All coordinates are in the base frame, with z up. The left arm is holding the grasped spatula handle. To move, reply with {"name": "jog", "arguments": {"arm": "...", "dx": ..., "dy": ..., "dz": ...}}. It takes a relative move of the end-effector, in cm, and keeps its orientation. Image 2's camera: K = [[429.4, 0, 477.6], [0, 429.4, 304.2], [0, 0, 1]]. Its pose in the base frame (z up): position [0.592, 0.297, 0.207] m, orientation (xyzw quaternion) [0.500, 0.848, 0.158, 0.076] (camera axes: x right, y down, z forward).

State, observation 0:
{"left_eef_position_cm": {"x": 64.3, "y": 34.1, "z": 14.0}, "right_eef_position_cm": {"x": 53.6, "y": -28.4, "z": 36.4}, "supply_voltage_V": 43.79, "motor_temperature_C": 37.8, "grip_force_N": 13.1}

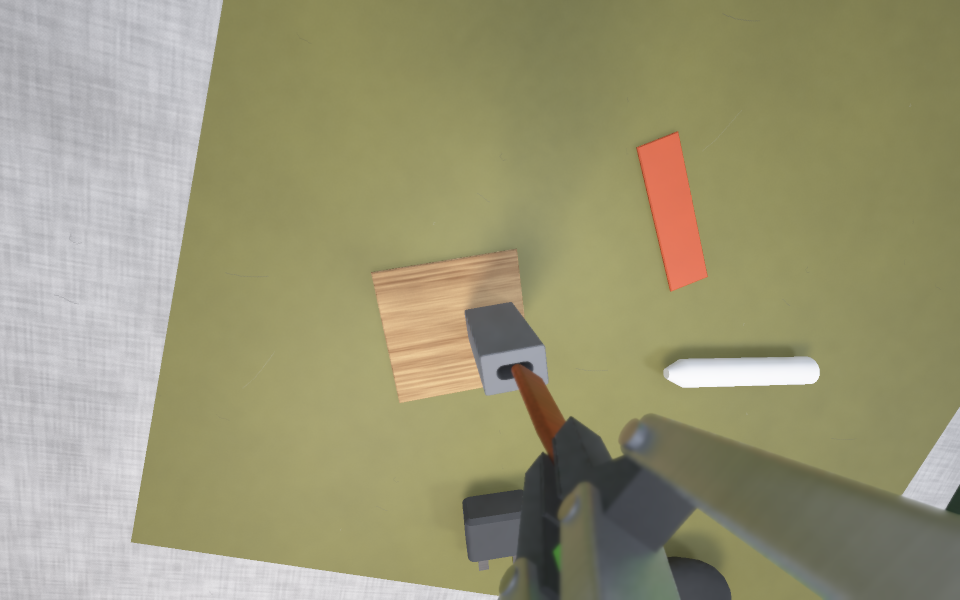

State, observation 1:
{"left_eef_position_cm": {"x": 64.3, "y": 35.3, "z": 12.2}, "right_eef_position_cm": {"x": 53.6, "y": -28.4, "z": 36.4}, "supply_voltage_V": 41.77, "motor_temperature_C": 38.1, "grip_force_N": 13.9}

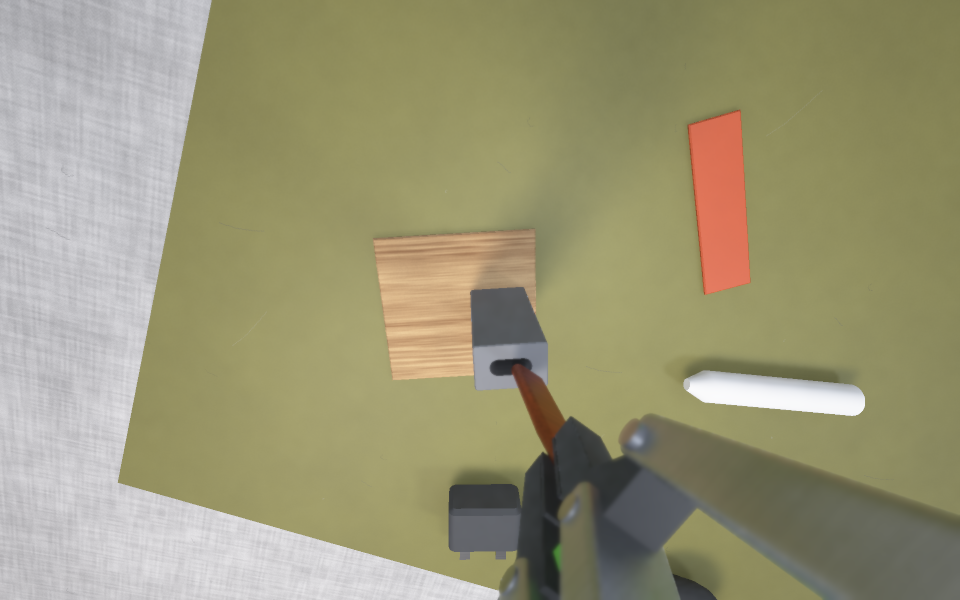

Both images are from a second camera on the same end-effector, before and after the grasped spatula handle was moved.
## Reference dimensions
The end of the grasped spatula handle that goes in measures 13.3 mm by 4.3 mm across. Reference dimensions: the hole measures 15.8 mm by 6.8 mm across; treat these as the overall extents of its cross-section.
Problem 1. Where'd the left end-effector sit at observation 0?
{"x": 64.3, "y": 34.1, "z": 14.0}

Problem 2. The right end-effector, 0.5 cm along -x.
{"name": "jog", "arguments": {"arm": "right", "dx": -0.5, "dy": 0.0, "dz": 0.0}}

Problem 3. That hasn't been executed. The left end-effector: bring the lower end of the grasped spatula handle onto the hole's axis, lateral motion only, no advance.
{"name": "jog", "arguments": {"arm": "left", "dx": 0.2, "dy": -0.5, "dz": 0.0}}
